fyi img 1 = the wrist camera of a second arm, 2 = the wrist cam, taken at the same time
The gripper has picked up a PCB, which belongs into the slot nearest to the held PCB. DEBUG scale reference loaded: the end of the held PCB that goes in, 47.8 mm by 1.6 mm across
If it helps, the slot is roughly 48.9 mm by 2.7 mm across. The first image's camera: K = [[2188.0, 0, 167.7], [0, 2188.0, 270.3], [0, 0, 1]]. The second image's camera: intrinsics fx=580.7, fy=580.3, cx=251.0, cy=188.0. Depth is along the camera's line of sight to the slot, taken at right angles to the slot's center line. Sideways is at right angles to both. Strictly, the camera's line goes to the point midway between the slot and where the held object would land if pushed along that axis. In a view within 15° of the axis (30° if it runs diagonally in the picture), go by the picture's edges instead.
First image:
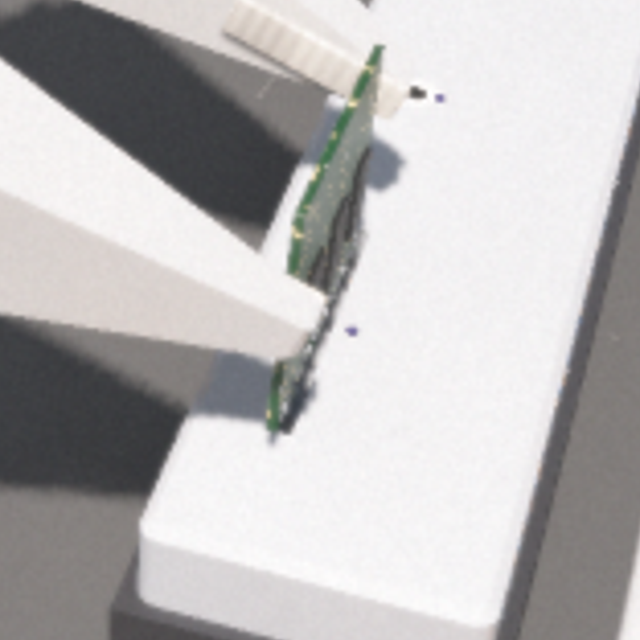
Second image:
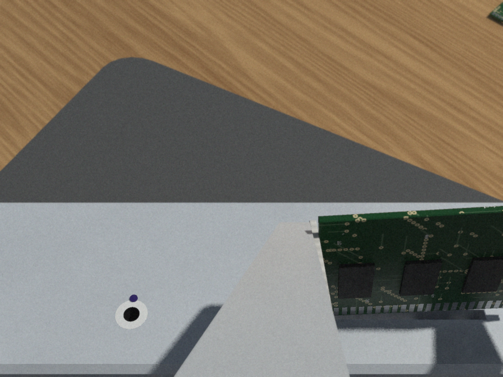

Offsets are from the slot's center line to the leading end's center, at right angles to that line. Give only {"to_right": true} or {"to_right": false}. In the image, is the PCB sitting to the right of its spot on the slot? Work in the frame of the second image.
{"to_right": true}

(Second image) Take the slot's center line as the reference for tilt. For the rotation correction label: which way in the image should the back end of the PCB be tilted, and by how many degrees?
Right, 4.9°

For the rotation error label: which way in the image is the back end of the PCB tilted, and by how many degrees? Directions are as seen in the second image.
Left, 4.9°

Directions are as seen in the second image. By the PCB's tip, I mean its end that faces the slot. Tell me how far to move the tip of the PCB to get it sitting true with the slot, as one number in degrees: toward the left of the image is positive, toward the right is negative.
4.9°
